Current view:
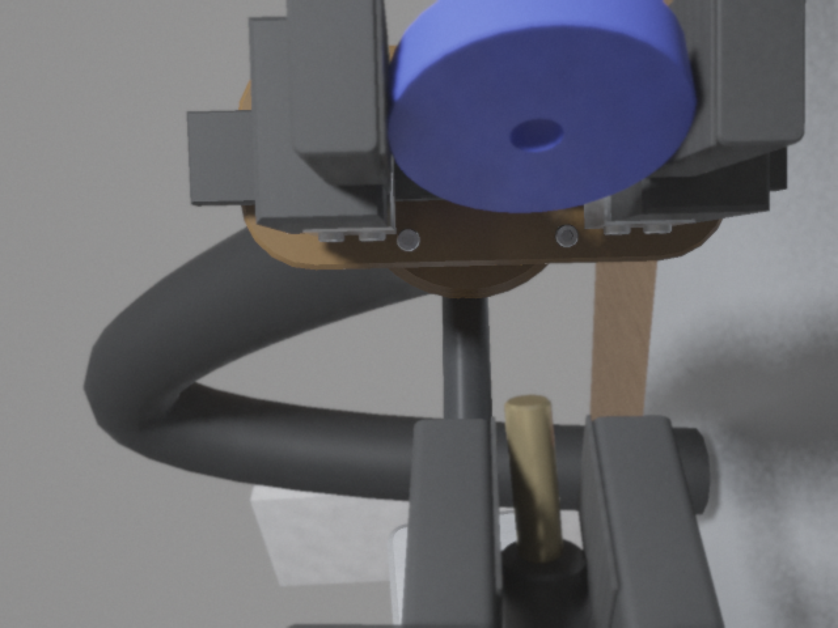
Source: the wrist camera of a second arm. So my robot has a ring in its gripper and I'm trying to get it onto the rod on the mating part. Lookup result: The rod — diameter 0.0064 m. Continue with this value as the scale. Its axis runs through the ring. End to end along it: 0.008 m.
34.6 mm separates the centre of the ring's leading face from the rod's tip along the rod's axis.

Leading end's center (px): (536, 135)
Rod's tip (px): (527, 400)
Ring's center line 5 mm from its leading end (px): (534, 103)
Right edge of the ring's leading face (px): (694, 119)
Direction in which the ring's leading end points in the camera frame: [-0.01, 0.92, -0.40]
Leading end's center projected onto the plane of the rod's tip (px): (558, 399)
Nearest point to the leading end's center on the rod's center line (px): (503, 139)
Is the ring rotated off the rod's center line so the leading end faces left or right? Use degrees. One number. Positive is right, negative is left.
-1
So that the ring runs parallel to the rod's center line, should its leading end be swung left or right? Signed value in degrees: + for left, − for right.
-1
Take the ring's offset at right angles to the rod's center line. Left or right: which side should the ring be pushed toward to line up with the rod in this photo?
left
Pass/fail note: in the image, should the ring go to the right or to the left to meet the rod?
To the left
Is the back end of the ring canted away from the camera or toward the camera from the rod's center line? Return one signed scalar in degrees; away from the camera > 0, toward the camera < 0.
33
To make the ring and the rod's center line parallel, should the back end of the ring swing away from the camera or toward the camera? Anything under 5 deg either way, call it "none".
Toward
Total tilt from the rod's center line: 33 deg
